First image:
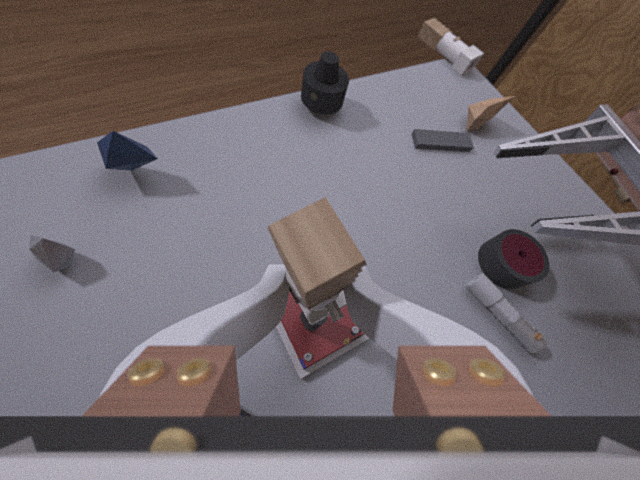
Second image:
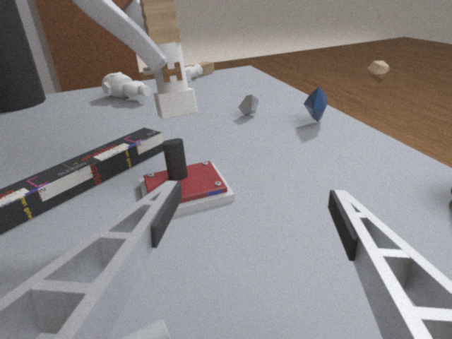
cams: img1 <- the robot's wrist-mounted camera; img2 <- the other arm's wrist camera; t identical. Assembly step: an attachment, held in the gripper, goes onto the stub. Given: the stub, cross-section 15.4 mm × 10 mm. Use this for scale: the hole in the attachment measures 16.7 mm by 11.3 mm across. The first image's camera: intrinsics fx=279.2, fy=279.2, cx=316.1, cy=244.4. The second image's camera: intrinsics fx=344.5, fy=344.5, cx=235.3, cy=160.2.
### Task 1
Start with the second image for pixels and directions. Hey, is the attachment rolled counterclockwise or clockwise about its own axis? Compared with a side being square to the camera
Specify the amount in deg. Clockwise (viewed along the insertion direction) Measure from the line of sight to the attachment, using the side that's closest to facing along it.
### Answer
counterclockwise, 9.2°
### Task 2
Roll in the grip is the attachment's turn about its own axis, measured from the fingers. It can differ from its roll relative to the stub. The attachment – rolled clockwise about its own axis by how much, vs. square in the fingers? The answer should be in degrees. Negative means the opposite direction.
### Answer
-29.0
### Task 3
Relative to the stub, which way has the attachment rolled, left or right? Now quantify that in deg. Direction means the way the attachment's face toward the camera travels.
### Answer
right, 1.3°
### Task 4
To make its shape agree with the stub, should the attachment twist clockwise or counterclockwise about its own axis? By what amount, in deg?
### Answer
clockwise, 1.3°
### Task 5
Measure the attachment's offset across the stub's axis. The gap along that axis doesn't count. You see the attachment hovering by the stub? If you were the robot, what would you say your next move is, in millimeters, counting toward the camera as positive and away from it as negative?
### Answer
+1 mm
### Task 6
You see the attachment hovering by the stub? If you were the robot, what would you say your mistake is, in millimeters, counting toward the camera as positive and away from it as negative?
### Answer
-1 mm
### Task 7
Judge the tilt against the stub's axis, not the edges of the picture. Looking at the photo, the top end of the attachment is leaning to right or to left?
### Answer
left
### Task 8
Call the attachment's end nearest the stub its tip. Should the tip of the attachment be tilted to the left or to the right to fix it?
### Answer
The tip should be tilted to the left.
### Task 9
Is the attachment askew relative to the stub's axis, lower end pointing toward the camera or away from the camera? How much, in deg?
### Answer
toward, 9.9°
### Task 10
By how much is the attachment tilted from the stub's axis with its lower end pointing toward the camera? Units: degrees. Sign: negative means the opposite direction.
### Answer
9.9
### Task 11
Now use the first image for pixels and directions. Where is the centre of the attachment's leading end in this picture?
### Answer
[316, 292]
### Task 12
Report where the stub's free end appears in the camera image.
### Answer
[316, 311]
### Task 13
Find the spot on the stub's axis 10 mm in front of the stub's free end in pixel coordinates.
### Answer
[319, 308]
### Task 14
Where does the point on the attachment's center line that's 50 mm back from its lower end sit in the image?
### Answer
[316, 269]
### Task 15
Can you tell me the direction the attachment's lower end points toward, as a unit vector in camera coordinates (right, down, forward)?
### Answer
[0.00, 0.32, 0.95]
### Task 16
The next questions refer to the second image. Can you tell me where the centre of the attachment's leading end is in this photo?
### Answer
[177, 113]
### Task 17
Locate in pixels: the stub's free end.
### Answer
[172, 141]
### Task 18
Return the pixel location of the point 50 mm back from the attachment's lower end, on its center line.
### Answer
[163, 40]
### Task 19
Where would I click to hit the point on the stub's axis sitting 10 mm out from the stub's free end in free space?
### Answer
[170, 129]
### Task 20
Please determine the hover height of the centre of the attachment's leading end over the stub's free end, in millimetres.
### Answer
20 mm
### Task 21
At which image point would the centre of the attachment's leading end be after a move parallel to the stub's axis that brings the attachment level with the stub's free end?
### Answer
[181, 139]
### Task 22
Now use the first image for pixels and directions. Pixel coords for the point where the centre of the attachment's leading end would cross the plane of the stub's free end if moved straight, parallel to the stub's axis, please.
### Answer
[310, 301]
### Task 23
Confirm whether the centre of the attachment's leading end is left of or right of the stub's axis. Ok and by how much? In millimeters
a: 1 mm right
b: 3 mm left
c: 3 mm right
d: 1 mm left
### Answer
b
